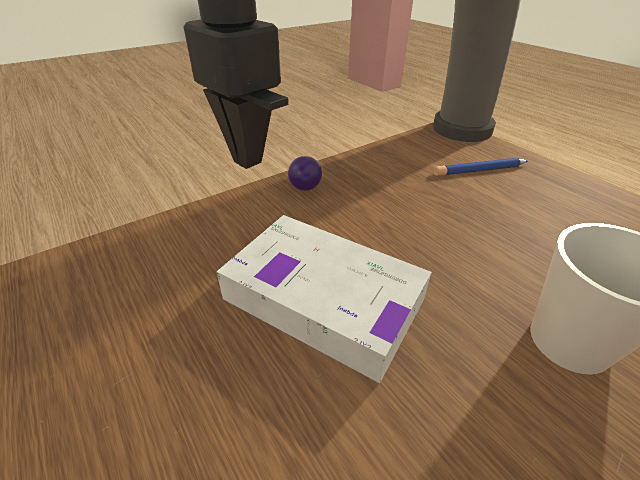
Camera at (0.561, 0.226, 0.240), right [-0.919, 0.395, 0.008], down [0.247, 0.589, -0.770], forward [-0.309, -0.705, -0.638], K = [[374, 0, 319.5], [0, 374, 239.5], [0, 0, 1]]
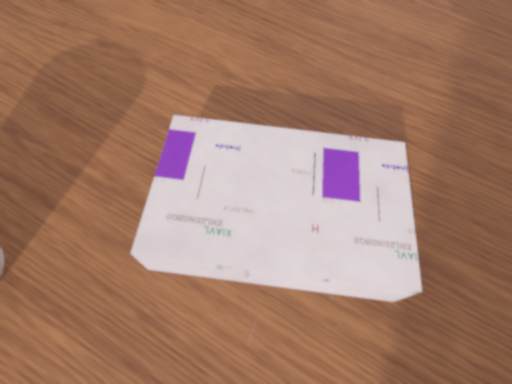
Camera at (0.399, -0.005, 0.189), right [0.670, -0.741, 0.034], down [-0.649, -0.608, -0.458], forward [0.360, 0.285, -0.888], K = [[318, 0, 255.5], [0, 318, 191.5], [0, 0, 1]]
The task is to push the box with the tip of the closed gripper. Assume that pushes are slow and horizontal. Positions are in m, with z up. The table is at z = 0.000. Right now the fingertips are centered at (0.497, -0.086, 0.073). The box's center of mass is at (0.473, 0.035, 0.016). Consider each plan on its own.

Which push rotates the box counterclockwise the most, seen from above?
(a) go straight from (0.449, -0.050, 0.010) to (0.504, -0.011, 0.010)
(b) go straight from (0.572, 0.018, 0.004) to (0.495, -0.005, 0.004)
(a)
